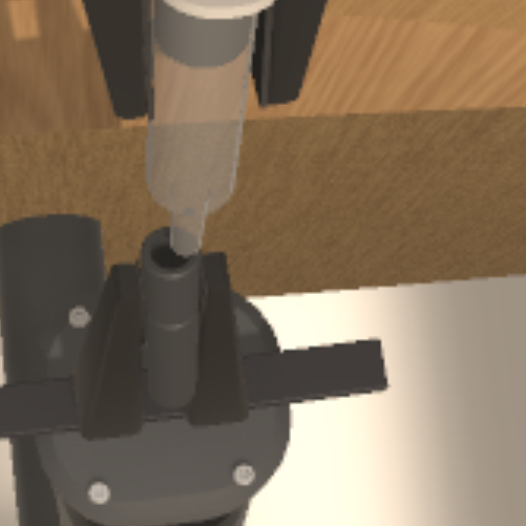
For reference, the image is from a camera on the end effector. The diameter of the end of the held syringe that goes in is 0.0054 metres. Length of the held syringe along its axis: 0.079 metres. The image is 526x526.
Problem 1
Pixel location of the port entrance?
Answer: (170, 250)

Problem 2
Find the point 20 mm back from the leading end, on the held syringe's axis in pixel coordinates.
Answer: (191, 166)

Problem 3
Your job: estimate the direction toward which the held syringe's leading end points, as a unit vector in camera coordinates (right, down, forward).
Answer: [0.04, 0.44, 0.90]

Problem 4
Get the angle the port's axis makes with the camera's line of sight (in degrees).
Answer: 30.6

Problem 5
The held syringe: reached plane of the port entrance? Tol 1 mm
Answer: yes

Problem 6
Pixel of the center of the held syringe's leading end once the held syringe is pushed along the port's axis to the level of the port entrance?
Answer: (185, 245)

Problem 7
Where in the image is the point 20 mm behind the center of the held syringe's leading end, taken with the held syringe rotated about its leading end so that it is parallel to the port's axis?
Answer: (186, 162)

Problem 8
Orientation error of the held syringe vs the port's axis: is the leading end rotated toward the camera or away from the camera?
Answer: away

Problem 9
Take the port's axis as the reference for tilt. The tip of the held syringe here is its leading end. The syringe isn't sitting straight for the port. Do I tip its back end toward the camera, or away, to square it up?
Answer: Away

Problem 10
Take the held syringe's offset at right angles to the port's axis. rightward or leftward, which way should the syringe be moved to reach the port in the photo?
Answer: leftward

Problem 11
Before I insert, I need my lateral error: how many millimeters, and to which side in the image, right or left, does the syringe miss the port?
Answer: 2 mm, right

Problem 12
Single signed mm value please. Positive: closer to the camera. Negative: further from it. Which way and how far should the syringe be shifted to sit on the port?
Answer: 1

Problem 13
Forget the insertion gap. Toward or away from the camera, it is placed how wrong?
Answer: Too far away from the camera

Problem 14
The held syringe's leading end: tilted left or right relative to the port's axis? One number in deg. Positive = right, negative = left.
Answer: -1.9

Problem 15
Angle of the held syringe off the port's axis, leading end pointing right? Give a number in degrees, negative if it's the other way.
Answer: -1.9
